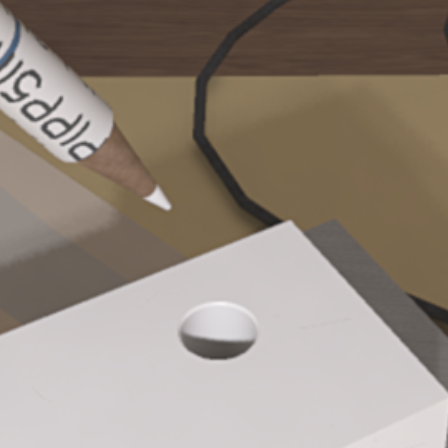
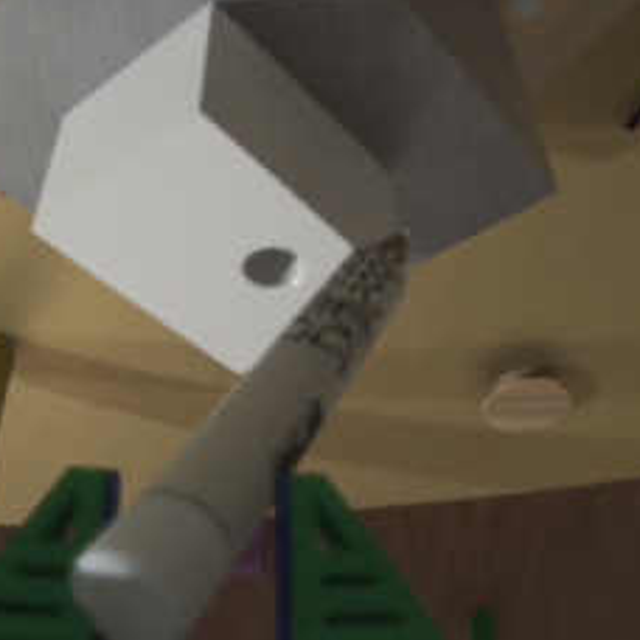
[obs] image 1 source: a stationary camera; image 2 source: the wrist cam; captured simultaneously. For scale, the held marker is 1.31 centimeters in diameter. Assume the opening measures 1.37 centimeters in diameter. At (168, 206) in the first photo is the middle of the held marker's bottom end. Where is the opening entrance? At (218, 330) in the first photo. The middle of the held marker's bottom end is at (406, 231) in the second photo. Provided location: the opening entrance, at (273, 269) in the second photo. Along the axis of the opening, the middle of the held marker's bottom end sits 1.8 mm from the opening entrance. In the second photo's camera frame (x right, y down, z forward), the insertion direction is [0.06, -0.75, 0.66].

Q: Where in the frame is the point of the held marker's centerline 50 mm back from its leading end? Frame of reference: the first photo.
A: (13, 68)
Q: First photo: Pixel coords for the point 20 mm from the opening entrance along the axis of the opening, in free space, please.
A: (217, 248)
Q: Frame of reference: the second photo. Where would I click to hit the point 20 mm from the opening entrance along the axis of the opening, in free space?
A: (271, 338)
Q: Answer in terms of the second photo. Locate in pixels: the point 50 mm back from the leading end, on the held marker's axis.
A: (343, 318)
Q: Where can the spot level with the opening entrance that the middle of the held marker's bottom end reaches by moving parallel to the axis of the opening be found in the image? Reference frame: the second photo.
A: (405, 225)
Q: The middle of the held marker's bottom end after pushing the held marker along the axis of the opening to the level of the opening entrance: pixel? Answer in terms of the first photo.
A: (168, 214)
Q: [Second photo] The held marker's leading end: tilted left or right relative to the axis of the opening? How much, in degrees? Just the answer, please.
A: right, 17°
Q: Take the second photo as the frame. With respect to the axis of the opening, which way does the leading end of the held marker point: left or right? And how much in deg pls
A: right, 17°
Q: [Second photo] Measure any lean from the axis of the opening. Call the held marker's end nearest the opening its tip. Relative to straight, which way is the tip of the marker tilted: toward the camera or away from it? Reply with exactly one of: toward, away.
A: away
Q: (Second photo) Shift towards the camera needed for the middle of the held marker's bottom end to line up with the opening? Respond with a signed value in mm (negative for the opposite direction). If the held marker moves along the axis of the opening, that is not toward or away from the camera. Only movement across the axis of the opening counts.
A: -12
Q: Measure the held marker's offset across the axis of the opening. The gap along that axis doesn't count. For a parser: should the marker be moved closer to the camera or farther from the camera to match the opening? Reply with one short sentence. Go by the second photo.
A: It should be moved farther from the camera.
